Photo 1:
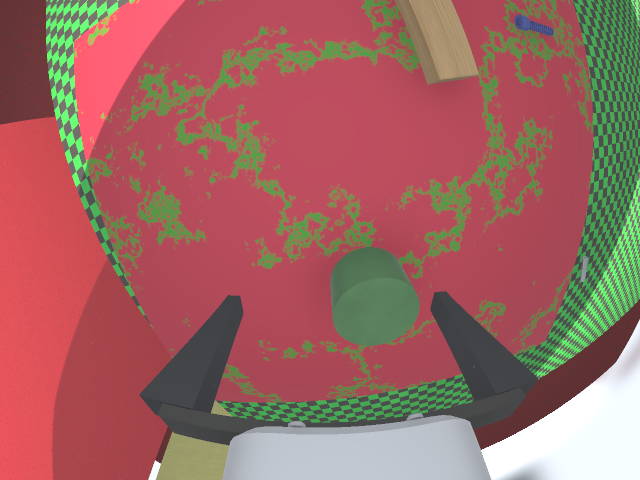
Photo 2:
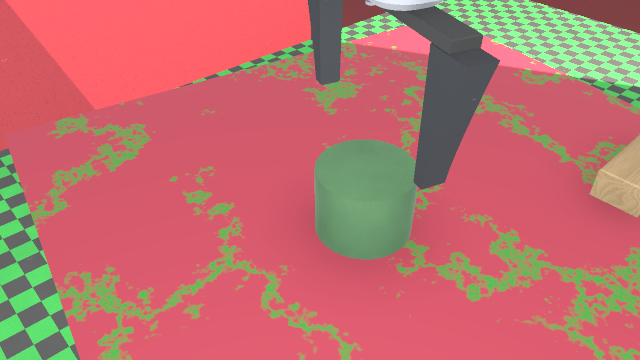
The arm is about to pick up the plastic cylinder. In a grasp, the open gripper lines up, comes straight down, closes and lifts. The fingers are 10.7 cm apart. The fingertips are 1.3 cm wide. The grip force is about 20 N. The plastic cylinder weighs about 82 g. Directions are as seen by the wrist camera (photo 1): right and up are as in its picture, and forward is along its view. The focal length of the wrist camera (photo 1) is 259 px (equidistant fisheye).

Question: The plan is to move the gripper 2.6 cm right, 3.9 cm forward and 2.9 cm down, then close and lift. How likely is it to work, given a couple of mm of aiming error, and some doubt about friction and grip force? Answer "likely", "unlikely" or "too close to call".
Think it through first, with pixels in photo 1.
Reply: Open fingertips: (296, 330) and (439, 323)
Their height above the table: 2.4 cm
Way in: clear.
The fingers overlap it by 1.6 cm from their tips.
They meet a corner or a slope.
That's too steep for friction to hold.
Answer: unlikely
